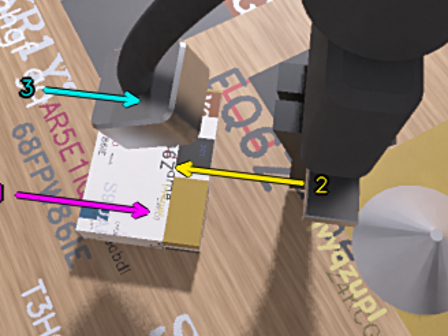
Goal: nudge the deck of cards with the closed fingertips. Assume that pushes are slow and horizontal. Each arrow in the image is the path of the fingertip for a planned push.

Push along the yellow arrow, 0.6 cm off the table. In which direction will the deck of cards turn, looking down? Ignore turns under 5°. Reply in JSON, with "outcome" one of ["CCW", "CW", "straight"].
{"outcome": "straight"}
